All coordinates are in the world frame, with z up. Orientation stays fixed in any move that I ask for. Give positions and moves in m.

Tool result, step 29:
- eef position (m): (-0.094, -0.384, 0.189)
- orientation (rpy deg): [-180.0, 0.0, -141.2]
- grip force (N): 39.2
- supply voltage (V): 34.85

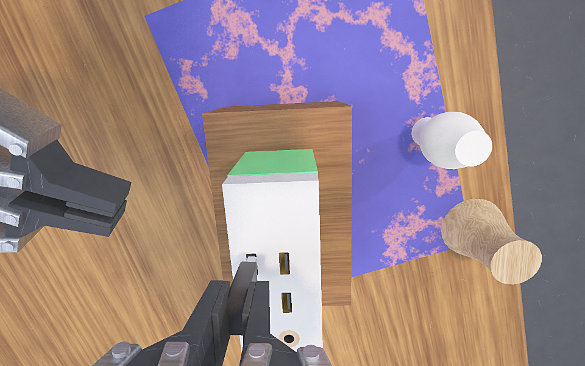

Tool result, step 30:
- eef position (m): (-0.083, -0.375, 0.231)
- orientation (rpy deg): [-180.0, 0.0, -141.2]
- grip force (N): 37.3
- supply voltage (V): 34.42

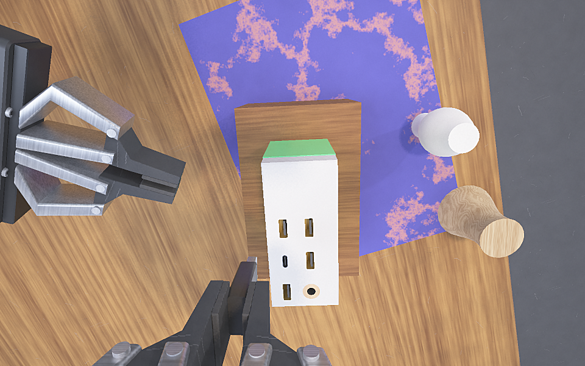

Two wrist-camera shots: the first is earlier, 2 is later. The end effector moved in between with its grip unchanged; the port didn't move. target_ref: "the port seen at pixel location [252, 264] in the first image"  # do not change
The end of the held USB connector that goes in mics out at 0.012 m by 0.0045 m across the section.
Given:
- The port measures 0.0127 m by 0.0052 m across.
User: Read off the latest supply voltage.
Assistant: 34.42 V
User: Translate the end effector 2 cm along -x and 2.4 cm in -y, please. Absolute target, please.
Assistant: (-0.103, -0.399, 0.231)
